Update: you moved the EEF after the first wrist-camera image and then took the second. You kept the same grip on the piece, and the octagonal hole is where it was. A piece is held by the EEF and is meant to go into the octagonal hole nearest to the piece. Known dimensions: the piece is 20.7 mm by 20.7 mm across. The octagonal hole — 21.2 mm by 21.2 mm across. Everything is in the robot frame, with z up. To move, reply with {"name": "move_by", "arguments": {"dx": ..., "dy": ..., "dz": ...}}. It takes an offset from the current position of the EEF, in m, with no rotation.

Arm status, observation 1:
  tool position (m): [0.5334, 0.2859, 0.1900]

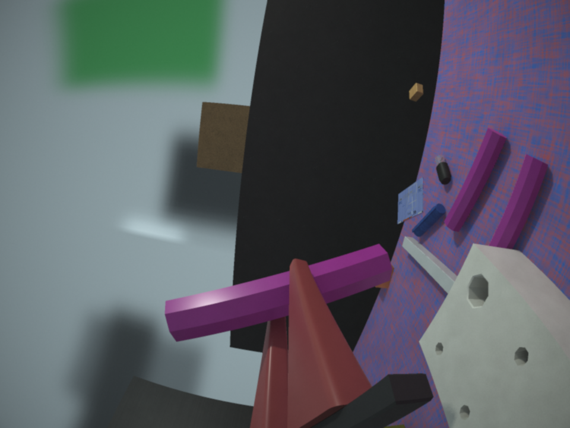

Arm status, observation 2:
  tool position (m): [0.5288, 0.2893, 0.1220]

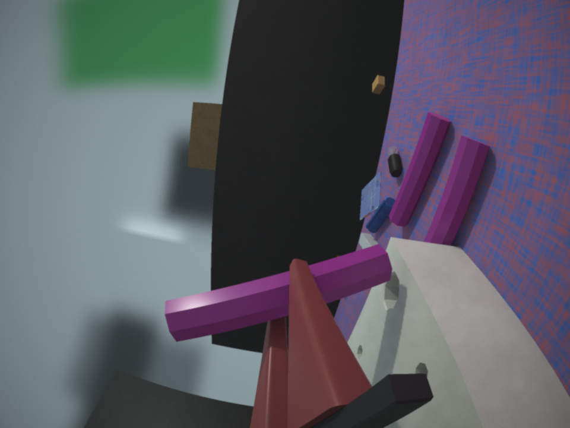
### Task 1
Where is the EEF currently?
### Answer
[0.5288, 0.2893, 0.1220]
